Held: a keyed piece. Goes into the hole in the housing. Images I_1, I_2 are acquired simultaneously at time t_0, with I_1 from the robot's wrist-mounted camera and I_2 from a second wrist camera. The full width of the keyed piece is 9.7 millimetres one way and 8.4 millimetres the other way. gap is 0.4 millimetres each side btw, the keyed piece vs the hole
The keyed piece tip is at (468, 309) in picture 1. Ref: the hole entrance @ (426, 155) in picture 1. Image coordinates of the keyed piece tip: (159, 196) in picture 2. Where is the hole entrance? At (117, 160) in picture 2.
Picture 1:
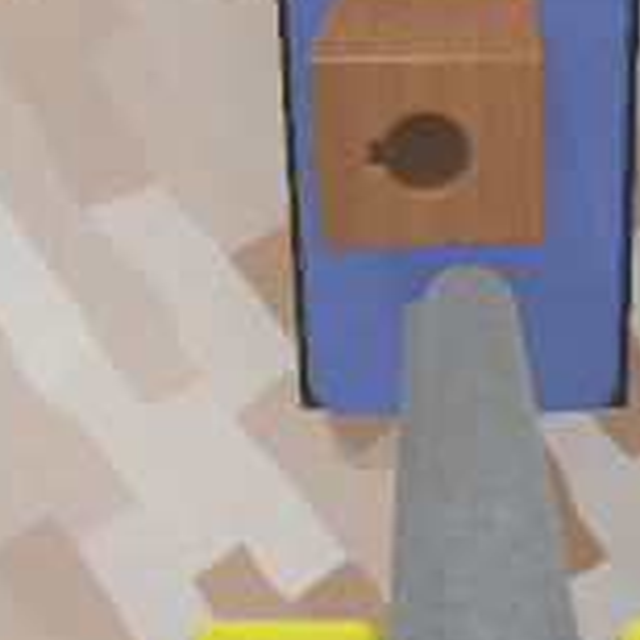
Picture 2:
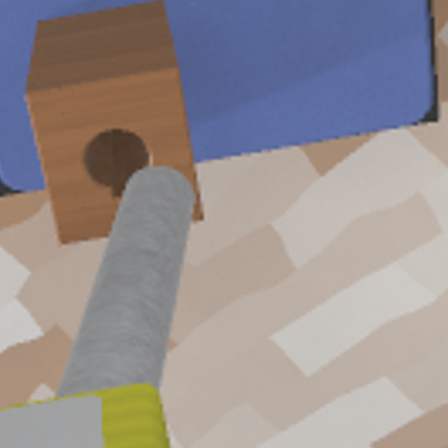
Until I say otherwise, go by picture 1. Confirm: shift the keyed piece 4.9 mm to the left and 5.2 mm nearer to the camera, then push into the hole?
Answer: No. Tilt the keyed piece's tail end 10° further from the camera, pivoting on its leading end. Then make that move, and guide it straight in.
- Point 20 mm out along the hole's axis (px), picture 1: (417, 242)
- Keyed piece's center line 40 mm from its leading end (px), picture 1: (489, 554)
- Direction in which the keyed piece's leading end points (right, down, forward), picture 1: [-0.04, -0.14, 0.99]
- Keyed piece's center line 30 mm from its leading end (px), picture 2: (123, 338)
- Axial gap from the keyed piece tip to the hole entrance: 22.1 mm
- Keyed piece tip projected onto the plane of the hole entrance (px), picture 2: (150, 124)
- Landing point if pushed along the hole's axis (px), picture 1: (469, 202)
